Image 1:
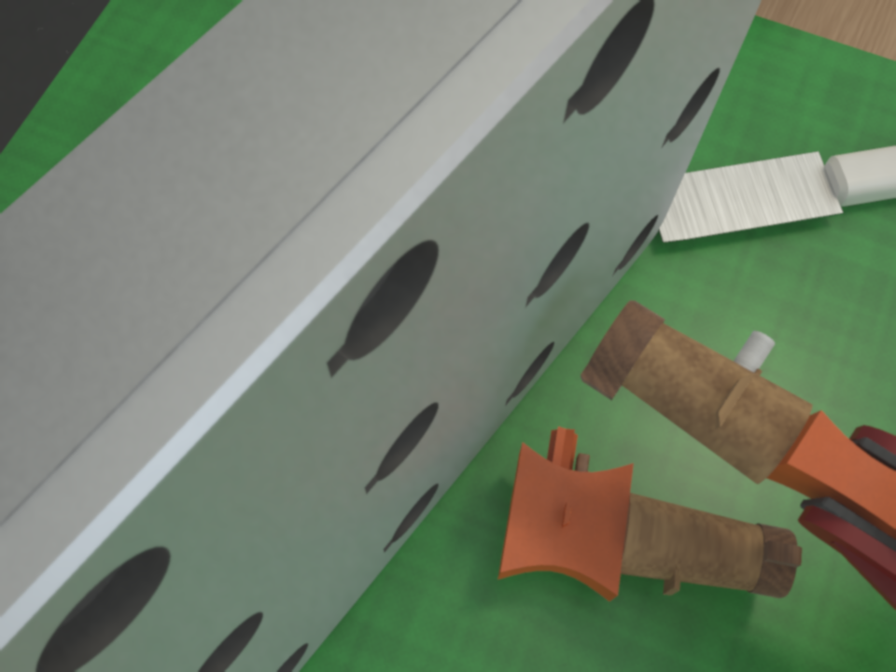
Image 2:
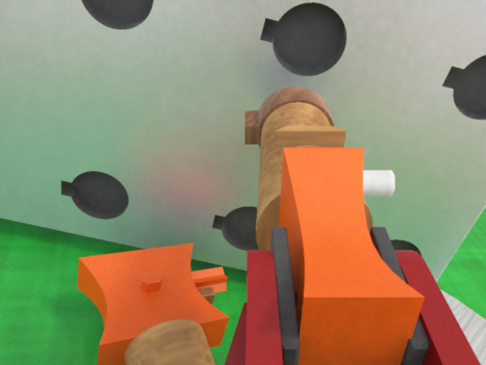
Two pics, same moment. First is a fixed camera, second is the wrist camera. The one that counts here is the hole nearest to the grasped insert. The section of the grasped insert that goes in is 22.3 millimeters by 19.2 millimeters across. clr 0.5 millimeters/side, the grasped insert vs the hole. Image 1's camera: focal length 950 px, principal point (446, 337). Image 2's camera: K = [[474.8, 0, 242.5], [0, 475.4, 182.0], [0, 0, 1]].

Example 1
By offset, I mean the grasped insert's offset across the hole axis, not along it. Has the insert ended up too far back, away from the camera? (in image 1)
Yes
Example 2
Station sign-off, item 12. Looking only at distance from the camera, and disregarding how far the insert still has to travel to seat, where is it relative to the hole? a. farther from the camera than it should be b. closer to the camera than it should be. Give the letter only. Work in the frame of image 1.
a
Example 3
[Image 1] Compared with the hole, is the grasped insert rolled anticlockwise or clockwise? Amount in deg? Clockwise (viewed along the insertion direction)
anticlockwise, 13.2°
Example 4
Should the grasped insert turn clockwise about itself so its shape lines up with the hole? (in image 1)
yes
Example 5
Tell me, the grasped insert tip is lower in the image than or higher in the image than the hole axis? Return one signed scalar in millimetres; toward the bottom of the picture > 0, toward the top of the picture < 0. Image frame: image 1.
7.2
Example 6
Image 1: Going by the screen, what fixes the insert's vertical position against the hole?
Bring it higher
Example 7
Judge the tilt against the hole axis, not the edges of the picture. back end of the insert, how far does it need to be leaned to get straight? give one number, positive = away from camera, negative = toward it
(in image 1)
-2.2°
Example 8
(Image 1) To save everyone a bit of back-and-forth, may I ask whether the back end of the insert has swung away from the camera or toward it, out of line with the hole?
Away
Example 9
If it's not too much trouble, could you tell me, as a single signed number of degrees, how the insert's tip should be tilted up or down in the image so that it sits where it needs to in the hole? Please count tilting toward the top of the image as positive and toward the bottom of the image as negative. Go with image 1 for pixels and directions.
+3.0°
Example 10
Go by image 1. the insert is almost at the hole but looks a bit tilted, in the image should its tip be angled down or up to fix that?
its tip should be angled up.
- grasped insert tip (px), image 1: (609, 333)
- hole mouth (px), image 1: (562, 260)
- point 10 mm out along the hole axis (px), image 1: (598, 286)
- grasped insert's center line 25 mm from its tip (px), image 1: (702, 392)
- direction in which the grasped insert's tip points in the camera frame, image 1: [-0.82, -0.54, 0.20]
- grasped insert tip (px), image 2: (292, 118)
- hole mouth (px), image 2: (309, 40)
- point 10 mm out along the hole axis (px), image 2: (311, 52)
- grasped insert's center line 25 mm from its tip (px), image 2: (302, 171)
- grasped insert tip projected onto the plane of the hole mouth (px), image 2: (291, 94)
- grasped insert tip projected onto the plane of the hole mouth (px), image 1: (552, 293)
